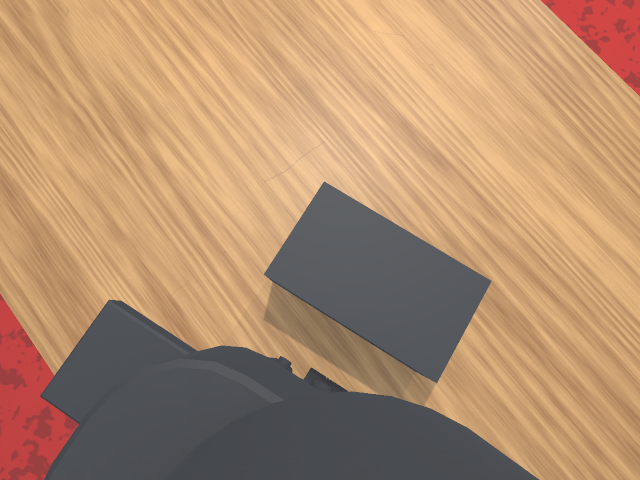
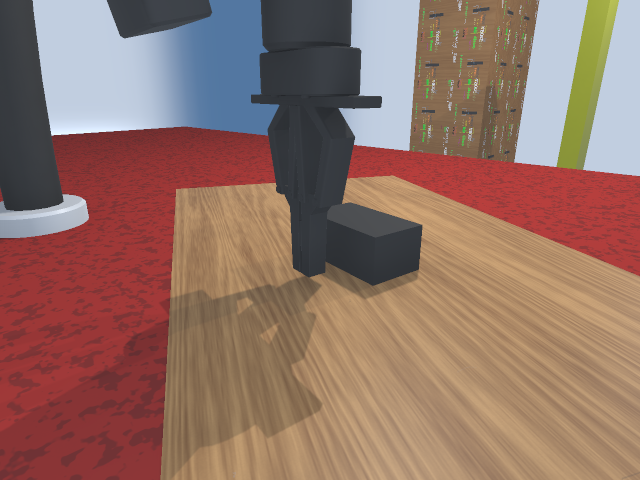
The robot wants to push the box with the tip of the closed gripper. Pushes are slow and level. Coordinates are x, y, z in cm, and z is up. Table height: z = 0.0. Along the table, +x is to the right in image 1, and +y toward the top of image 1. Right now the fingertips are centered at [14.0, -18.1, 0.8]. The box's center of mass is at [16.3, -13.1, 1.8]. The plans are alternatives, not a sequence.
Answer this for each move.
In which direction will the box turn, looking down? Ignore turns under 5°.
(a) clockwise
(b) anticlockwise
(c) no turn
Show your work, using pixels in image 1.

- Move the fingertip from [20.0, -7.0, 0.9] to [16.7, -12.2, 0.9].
Center of mass: [371, 281]
Path: [440, 161] to [378, 264]
Looking along the push, its line passes 0.1 cm right of the center of mass.
That leaves almost no lever to turn it.
Answer: c

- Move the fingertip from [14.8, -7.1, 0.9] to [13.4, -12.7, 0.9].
Center of mass: [371, 281]
Path: [337, 163] to [308, 274]
Looking along the push, its line passes 2.9 cm right of the center of mass.
Pushing on the right turns it counterclockwise.
Answer: b

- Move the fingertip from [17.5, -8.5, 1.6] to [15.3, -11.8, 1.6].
Center of mass: [371, 281]
Path: [393, 186] to [350, 254]
Looking along the push, its line passes 1.5 cm right of the center of mass.
Pushing on the right turns it counterclockwise.
Answer: b

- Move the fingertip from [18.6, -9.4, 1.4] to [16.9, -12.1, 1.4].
Center of mass: [371, 281]
Path: [416, 205] to [384, 260]
The line of the push goes through the center of mass.
That leaves almost no lever to turn it.
Answer: c

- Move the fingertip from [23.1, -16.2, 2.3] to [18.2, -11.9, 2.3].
Center of mass: [371, 281]
Path: [533, 351] to [415, 253]
Looking along the push, its line passes 2.2 cm right of the center of mass.
Pushing on the right turns it counterclockwise.
Answer: b
